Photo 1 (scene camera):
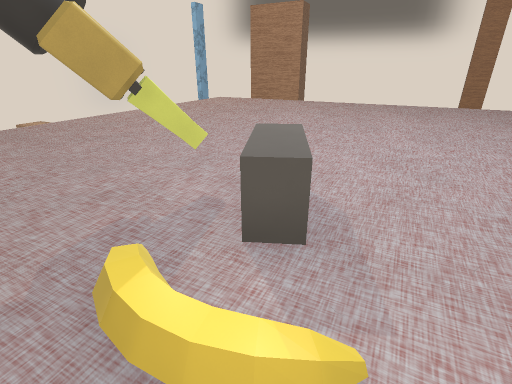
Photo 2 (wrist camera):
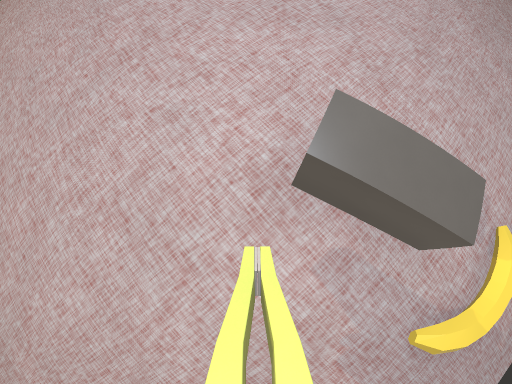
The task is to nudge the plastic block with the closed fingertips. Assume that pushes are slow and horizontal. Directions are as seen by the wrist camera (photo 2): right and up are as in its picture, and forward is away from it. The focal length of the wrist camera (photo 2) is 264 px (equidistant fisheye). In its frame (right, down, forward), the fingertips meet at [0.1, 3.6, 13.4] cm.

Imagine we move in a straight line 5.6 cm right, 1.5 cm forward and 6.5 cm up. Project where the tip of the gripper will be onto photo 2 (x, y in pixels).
[351, 142]

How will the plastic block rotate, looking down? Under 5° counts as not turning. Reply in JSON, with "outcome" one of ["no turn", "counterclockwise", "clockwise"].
{"outcome": "clockwise"}

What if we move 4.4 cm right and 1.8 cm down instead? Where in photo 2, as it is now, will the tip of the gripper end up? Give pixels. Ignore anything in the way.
[337, 289]

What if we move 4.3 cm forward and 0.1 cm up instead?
[257, 242]

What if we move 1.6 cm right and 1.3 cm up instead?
[289, 236]

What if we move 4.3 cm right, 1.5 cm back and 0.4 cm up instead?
[346, 257]

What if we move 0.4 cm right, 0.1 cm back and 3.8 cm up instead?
[265, 187]
